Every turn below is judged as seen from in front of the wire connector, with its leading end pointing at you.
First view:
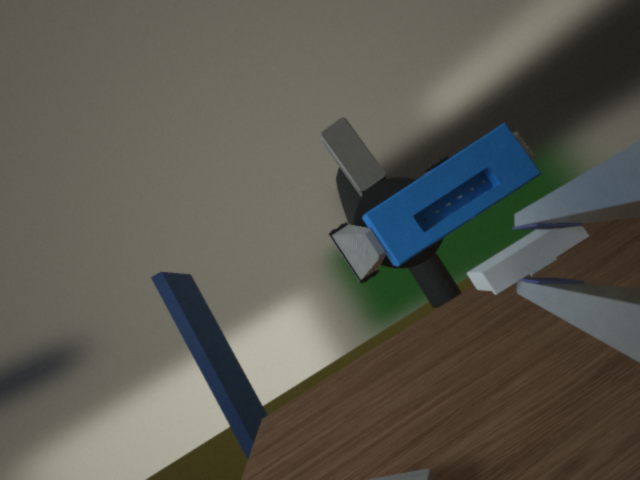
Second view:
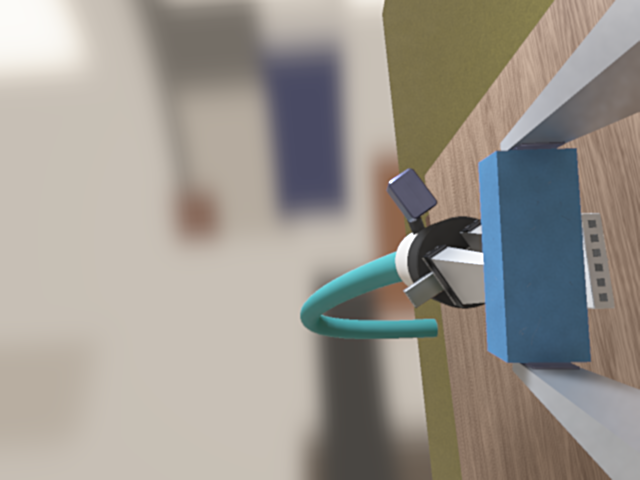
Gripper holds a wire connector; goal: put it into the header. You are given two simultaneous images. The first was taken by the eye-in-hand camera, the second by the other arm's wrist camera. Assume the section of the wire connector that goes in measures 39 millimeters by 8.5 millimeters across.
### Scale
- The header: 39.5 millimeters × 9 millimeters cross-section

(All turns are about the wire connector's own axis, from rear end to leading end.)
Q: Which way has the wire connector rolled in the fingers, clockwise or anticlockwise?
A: Clockwise
